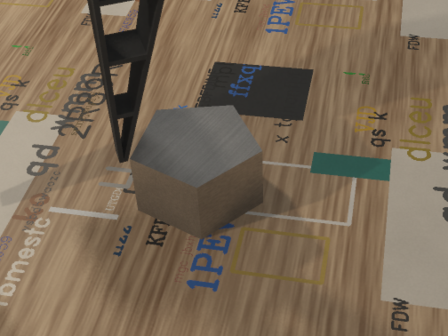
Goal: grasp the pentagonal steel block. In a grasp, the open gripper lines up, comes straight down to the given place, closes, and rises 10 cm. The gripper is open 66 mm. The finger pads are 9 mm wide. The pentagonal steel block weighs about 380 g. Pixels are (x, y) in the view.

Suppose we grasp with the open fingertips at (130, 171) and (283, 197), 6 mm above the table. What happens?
It's held firmly, and lifts cleanly.
